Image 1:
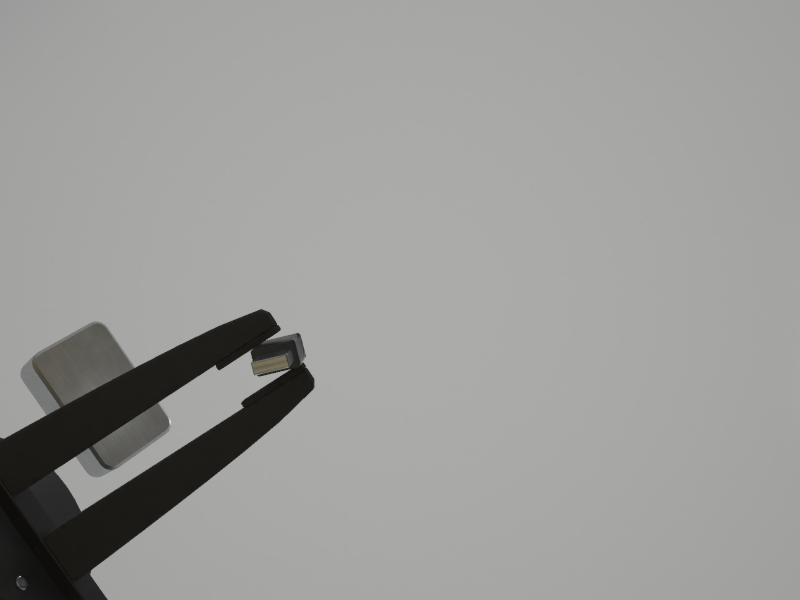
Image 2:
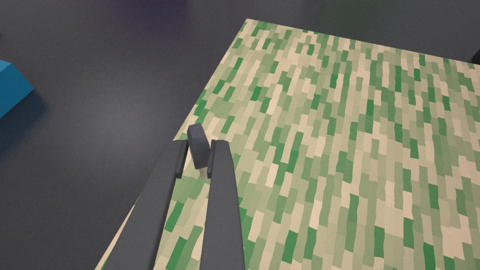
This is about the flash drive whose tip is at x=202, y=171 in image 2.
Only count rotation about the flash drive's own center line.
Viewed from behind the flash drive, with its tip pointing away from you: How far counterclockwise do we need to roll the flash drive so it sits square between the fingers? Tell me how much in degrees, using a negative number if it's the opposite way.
-20
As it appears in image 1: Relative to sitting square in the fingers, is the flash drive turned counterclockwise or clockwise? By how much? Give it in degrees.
clockwise, 20°
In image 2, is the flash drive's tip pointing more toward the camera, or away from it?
away
